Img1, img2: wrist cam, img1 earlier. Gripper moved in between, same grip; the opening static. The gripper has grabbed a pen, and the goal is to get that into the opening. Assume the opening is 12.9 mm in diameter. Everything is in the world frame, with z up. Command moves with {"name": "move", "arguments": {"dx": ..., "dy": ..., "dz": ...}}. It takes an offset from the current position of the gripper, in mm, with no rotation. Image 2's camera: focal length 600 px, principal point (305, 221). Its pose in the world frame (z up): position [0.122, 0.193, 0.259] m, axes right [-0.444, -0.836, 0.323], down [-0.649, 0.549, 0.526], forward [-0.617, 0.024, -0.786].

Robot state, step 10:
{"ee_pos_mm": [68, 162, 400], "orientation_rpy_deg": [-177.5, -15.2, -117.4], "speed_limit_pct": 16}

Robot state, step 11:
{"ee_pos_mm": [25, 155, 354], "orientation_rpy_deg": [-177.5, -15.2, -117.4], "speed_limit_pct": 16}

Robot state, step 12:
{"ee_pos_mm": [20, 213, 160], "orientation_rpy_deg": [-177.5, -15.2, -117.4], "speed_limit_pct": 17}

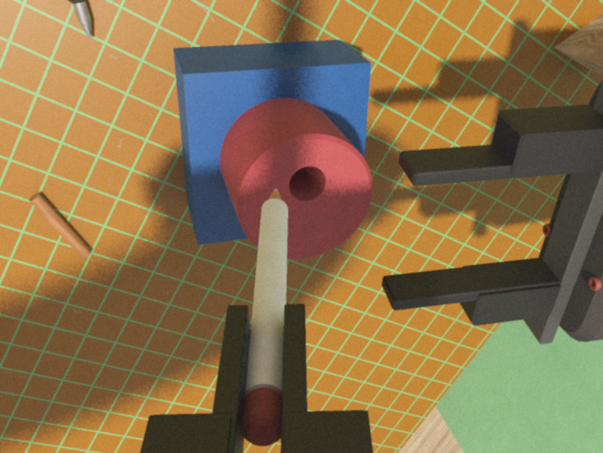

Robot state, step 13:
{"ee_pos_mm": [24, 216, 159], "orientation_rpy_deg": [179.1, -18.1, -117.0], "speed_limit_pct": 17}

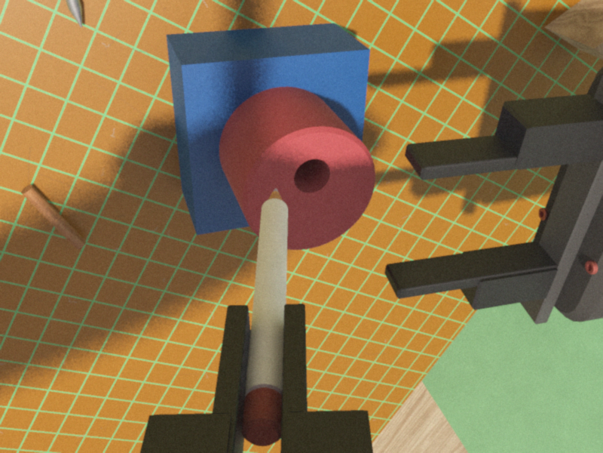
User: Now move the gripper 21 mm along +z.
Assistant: {"name": "move", "arguments": {"dx": 0, "dy": 0, "dz": 21}}

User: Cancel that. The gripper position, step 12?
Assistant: [20, 213, 160]
